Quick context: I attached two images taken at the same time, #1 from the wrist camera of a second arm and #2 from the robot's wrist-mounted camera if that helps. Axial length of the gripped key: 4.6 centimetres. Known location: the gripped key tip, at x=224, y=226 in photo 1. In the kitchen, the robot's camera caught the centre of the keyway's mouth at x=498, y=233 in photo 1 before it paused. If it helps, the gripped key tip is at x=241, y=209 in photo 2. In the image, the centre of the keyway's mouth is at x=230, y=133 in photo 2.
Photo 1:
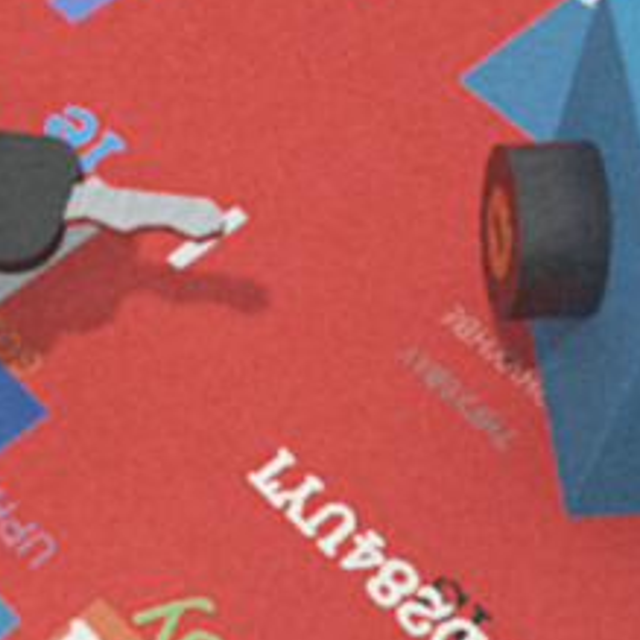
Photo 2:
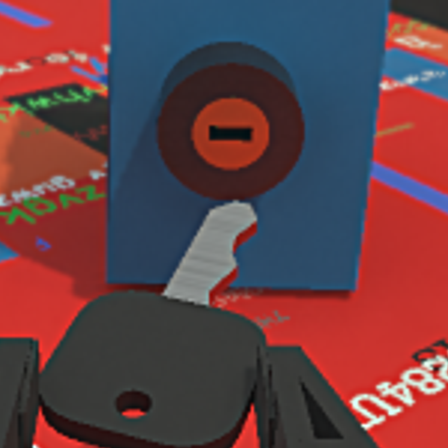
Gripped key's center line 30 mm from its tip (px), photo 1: x=23, y=202
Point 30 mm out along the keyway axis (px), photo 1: x=288, y=242
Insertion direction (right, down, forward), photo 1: [1.00, -0.05, 0.04]
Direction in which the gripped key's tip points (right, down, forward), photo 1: [0.95, 0.15, -0.26]
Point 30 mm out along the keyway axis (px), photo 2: x=238, y=208
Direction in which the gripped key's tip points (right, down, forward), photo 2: [0.32, -0.60, 0.74]
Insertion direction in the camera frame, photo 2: [0.00, -0.50, 0.87]
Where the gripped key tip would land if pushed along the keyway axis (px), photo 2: x=231, y=110
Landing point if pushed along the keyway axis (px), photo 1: x=503, y=214
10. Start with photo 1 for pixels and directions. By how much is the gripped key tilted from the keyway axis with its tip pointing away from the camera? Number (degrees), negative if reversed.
-19
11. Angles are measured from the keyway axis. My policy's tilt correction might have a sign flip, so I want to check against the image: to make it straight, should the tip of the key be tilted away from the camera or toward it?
The tip should be tilted away from the camera.
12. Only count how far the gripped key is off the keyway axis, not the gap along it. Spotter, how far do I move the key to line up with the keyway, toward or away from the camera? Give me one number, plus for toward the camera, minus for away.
-3.3 mm
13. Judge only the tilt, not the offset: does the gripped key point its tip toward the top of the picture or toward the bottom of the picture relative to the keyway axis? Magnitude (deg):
Down, 9 degrees
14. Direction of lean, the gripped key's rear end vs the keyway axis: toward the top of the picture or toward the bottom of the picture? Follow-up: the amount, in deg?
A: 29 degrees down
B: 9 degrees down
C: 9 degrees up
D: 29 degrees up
C
